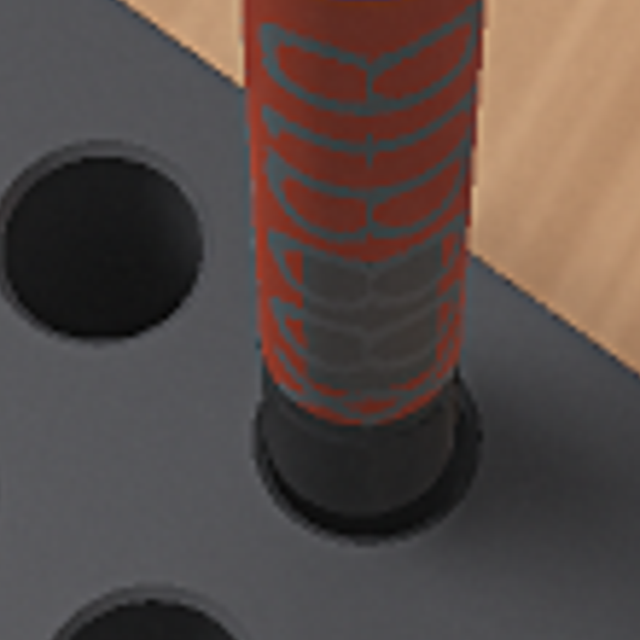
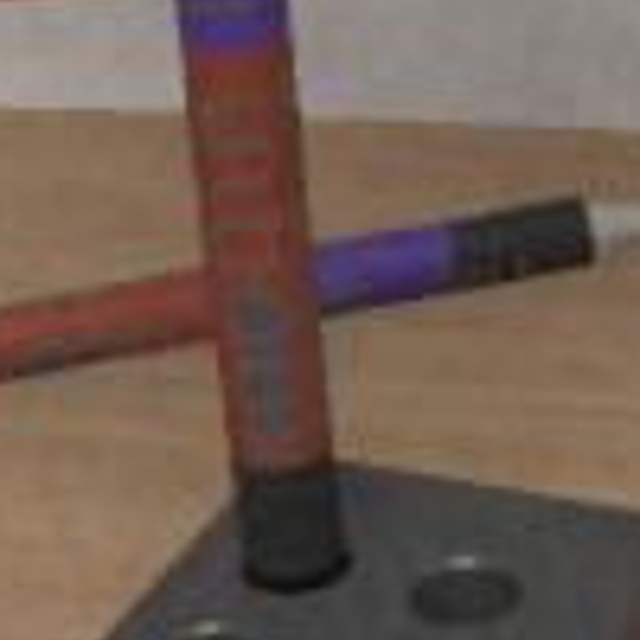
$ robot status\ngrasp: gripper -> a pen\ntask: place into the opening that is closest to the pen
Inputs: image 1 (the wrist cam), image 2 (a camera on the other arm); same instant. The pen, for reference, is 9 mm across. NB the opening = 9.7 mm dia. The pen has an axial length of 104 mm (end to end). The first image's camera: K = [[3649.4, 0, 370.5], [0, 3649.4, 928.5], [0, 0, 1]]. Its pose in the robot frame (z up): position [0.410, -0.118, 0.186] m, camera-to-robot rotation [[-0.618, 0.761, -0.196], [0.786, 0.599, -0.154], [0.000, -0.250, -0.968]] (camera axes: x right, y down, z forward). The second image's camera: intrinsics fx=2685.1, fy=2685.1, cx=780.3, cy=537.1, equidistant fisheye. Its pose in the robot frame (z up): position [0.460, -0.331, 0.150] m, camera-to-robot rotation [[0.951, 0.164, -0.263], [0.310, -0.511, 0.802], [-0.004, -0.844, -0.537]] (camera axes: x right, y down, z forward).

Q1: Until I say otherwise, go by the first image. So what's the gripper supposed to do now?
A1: It's lined up and straight, so push it straight in.
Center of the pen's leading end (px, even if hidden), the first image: [359, 434]
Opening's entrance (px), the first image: [367, 438]
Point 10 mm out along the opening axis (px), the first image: [367, 353]
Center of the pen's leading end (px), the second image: [294, 560]
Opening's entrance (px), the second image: [295, 559]
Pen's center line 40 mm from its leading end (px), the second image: [246, 140]
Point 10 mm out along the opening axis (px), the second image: [284, 461]
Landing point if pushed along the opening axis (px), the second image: [295, 562]
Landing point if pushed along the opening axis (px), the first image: [359, 435]
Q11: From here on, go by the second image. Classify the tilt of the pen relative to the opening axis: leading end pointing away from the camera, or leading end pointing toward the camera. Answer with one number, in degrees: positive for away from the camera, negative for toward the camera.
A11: 0
